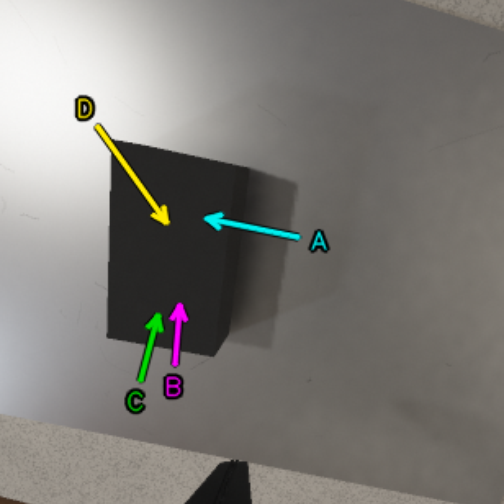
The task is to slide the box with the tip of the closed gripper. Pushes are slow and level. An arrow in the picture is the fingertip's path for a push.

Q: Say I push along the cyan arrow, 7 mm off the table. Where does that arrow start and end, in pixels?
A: From (297, 237) to (207, 218)

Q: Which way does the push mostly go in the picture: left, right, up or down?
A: left

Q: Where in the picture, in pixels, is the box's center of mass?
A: (179, 251)

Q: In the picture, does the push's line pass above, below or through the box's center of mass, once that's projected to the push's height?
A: Above it

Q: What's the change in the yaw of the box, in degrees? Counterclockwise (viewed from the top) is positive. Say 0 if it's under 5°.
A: 23
